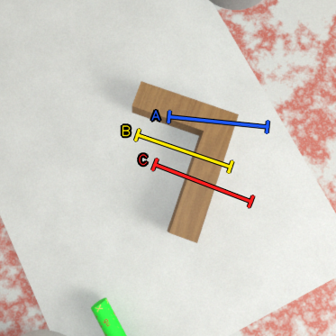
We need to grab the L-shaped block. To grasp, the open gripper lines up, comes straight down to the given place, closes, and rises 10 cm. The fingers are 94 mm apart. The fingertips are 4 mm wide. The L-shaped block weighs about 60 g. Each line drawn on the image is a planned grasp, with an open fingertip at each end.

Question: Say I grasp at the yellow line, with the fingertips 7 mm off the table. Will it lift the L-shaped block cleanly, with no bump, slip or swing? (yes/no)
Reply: yes
